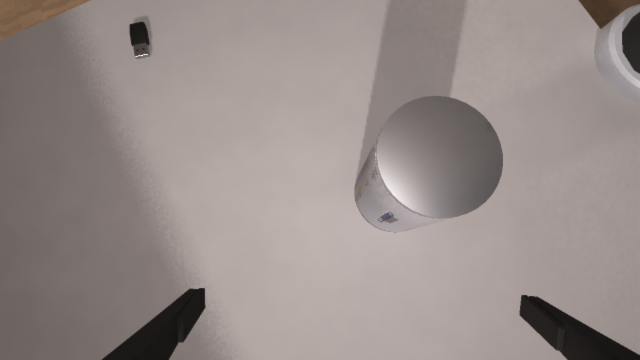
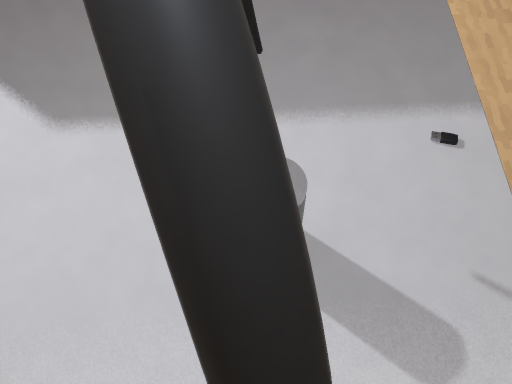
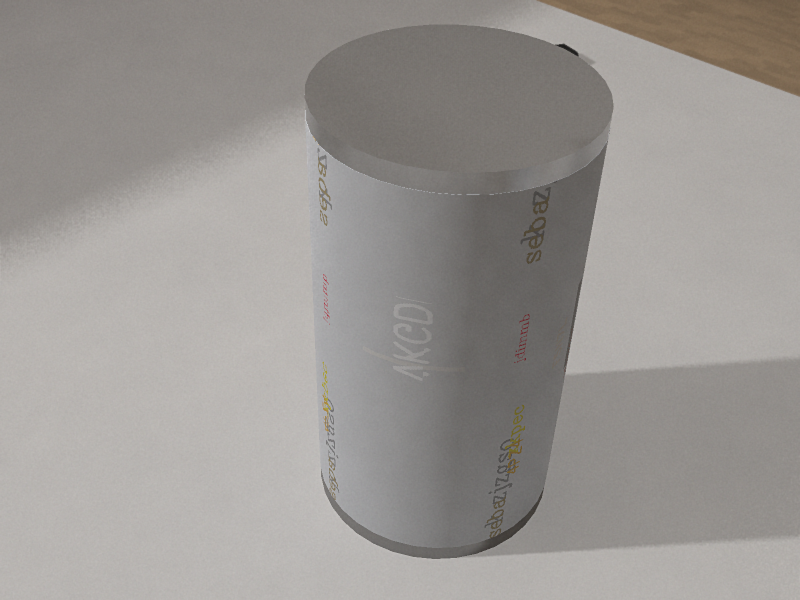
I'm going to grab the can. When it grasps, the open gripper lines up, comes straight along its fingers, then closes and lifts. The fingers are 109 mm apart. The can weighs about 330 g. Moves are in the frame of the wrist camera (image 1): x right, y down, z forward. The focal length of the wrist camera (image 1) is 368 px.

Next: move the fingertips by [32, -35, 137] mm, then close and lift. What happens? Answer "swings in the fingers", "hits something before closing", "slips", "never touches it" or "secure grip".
secure grip
